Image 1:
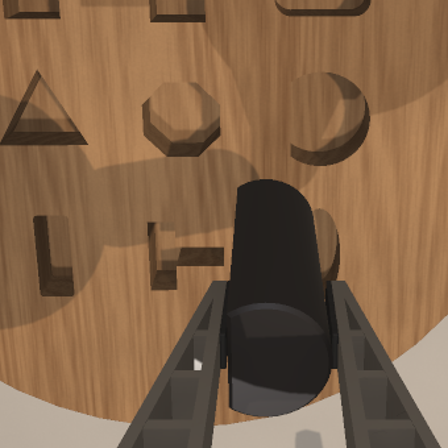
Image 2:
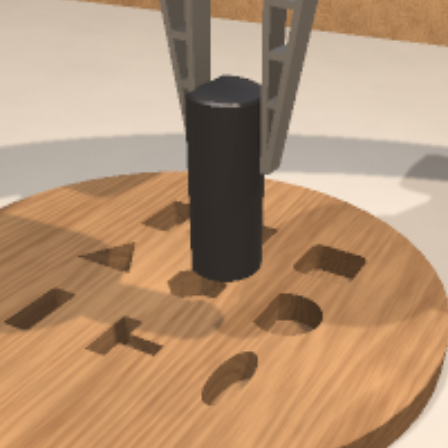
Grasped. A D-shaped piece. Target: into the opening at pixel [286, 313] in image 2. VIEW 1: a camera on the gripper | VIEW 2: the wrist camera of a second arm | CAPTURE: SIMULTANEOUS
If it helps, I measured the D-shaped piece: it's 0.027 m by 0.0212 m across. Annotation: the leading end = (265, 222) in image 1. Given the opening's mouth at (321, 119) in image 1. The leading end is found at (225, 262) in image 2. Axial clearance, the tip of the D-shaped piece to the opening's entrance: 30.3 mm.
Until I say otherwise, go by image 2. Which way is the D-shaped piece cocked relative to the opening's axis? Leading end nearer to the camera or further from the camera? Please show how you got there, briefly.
If it were straight, the D-shaped piece would be seen about 58° from end-on
It's seen about 57° from end-on
Its back end leans 58 - 57 = 1° nearer to the camera, so its leading end points further from the camera
Final answer: Further
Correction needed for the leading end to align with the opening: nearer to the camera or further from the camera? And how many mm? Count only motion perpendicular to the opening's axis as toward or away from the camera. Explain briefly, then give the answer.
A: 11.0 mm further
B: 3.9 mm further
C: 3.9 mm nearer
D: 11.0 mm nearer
Image 2: leading end at (225, 262), opening at (286, 313)
Image 1: leading end at (265, 222), opening at (321, 119)
Let g be the gap along the axis, d the offset away from image 2's camera, and s the offset to the right in image 2
s ≈ -24.6 mm
In image 2 it looks 17.5 mm out along the axis: 0.81 g + 0.58 d + 0.03 s = 17.5
In image 1 it looks 25.1 mm out along the axis: 0.29 g - 0.92 d - 0.25 s = 25.1
Solving: g = 30.4 mm, d = -11.0 mm
Final answer: A
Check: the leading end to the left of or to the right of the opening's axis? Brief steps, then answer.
Leading end at (225, 262), opening at (286, 313)
Gap along the axis ≈ 30.3 mm
Pushed straight in, it lands at (225, 327)
Its miss has a component of 60.5 px to the left
Scale that way ≈ 2.46 px/mm
Offset = 60.5 / 2.46 = 24.6 mm
Final answer: Left
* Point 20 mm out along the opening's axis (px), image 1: (325, 139)
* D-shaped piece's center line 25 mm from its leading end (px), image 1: (265, 265)
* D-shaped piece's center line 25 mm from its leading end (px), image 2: (225, 203)
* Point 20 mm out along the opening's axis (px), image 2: (289, 273)
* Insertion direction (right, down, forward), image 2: [-0.09, 0.79, 0.60]
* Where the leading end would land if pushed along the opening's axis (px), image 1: (266, 183)
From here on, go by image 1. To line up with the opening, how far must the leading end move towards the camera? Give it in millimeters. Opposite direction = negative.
19.7
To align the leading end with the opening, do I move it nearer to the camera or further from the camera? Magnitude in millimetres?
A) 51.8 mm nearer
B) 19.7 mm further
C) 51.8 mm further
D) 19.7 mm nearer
D
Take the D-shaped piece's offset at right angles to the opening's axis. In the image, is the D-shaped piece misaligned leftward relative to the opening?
Yes
